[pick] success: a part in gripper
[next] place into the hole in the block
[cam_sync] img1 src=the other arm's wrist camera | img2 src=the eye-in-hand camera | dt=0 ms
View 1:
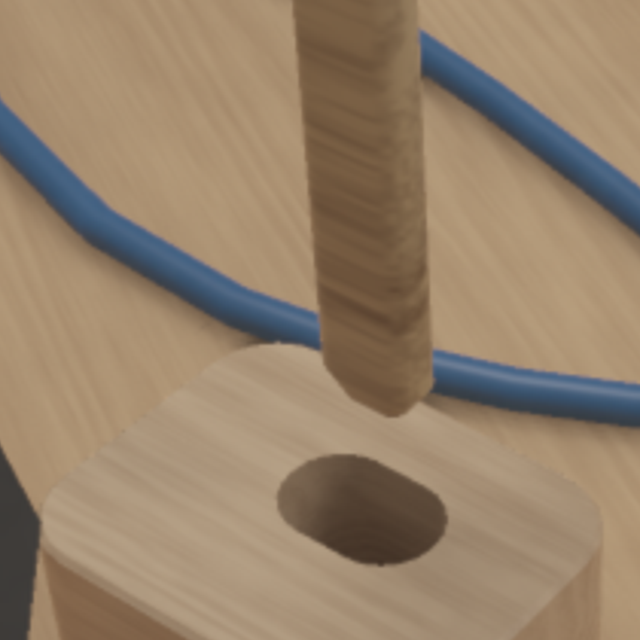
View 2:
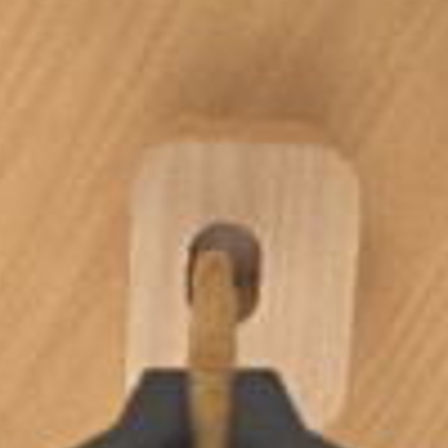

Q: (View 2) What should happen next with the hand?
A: It's lined up and straight, so push it straight in.
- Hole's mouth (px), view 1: (361, 508)
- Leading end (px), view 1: (379, 397)
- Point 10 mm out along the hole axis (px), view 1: (357, 443)
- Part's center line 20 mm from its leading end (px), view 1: (370, 250)
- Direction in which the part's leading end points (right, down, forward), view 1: [-0.04, 0.75, 0.66]
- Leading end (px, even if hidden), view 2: (212, 283)
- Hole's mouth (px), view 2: (223, 275)
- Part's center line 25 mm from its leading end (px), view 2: (212, 314)
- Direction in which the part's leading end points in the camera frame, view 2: [0.03, -0.25, 0.97]
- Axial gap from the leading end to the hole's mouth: 16.1 mm
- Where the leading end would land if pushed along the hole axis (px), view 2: (212, 266)
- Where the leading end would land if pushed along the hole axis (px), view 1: (386, 504)
